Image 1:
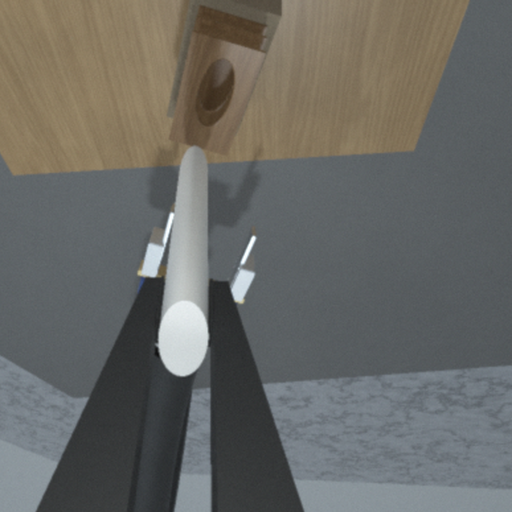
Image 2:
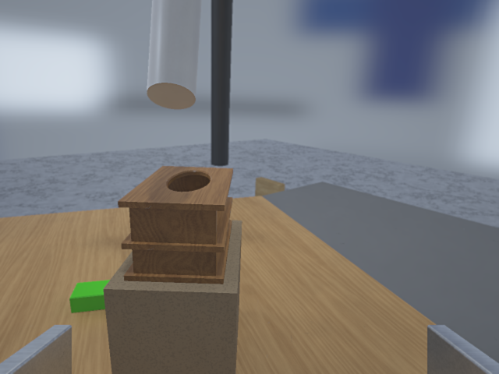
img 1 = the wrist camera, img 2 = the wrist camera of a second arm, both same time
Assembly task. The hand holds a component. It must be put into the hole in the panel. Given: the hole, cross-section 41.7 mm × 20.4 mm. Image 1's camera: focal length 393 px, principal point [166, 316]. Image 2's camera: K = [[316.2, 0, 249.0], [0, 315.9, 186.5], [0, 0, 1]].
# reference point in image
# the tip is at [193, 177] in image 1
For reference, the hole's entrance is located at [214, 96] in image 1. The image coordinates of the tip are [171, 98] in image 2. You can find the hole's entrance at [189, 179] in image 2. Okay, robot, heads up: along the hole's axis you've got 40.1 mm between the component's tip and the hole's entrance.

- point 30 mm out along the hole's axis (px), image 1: [209, 123]
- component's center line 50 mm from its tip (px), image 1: [190, 217]
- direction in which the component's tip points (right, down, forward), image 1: [0.08, -0.68, 0.73]
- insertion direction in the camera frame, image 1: [0.16, -0.83, 0.53]
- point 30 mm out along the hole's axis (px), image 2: [189, 119]
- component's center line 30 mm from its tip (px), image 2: [176, 18]
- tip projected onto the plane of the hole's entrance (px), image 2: [174, 198]
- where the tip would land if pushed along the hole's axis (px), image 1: [200, 140]
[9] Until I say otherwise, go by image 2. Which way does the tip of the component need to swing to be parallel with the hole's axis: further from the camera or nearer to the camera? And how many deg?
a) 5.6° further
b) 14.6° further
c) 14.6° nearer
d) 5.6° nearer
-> b
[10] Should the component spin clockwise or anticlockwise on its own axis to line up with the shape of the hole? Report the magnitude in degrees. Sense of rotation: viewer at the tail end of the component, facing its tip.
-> clockwise, 11.9°
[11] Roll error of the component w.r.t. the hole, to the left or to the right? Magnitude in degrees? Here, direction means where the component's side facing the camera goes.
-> right, 11.9°
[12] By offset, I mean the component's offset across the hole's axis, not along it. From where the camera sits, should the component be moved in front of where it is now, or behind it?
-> behind
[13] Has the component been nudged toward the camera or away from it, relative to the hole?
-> Toward it
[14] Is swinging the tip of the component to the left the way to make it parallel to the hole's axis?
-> no
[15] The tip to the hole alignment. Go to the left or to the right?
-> right
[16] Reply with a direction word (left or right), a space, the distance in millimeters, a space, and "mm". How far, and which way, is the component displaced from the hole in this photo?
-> left 7.0 mm
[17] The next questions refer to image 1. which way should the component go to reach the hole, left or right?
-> right
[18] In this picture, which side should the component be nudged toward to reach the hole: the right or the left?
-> It should be nudged toward the right.
